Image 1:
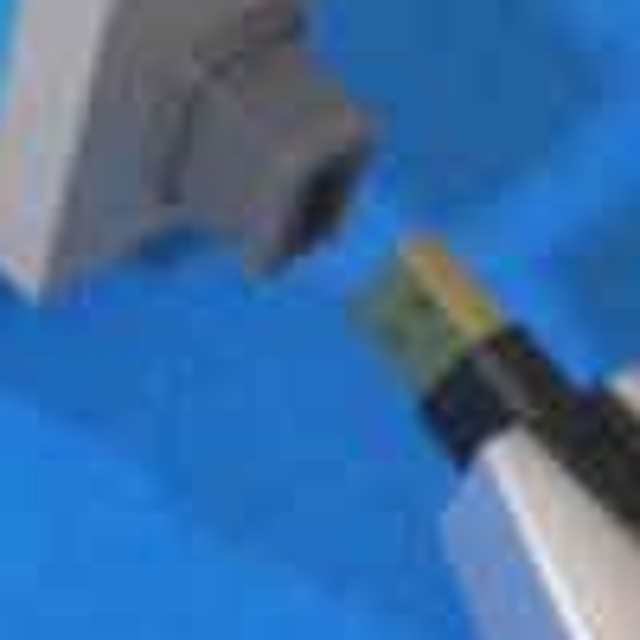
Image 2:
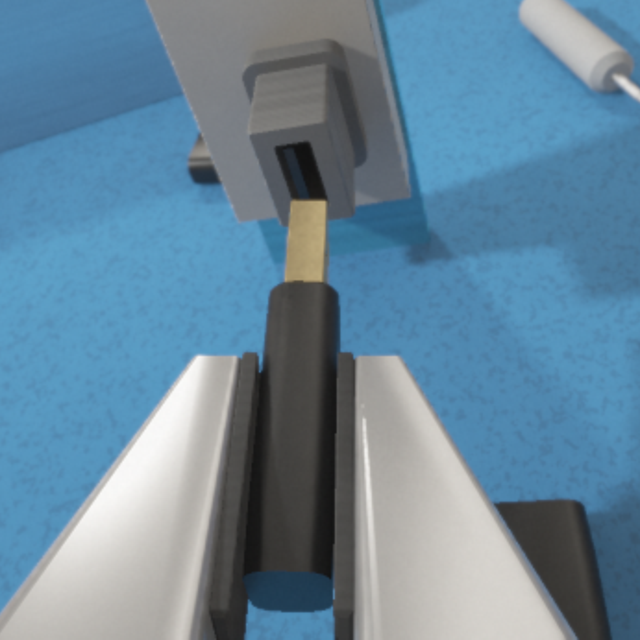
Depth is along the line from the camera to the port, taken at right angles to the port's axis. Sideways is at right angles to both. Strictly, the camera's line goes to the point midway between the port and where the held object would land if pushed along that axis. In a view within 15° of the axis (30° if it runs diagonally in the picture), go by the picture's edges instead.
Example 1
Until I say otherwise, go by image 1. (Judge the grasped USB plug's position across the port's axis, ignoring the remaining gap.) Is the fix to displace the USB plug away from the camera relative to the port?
No
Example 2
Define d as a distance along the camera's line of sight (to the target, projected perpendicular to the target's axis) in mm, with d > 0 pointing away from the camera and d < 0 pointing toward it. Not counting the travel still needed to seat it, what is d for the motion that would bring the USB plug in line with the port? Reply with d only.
-1.7
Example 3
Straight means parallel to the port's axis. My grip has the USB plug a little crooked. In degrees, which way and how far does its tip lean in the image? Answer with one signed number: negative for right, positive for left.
-6°
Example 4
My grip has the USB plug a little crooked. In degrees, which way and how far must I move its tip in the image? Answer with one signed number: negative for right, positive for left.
6°
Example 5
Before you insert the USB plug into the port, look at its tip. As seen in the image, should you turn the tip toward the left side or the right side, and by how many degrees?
The left side, 6 degrees
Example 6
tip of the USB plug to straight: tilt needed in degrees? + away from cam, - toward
+5°
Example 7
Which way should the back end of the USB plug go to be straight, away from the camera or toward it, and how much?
Toward the camera, 5 degrees.
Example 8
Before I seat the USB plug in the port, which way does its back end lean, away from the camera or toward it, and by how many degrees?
Away from the camera, by 5 degrees.
